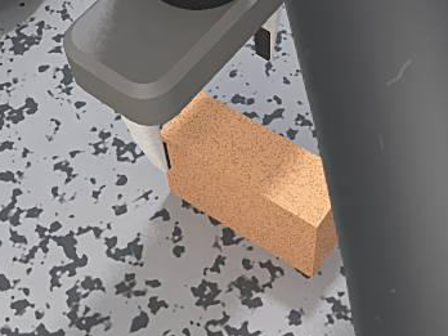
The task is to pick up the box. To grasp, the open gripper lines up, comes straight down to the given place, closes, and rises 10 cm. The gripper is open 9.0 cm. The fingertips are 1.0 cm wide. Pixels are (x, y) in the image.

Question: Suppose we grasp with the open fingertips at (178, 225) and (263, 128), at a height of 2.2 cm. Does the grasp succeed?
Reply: Yes.
